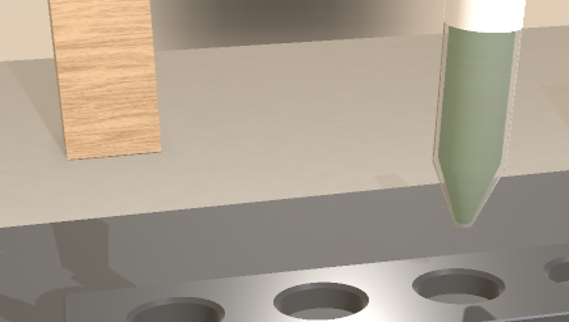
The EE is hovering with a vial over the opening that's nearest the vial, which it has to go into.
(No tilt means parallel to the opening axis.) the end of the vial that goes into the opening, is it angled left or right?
left
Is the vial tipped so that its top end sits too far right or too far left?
right
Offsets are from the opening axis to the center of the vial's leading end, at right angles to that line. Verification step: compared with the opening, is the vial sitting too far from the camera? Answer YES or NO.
YES
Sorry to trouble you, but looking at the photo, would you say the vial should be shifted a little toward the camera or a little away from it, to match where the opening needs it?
toward
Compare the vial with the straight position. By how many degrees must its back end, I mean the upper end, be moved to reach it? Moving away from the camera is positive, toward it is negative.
+3°
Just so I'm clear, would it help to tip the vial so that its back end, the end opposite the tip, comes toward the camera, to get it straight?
No
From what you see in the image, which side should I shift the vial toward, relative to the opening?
The left
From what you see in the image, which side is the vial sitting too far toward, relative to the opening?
The right
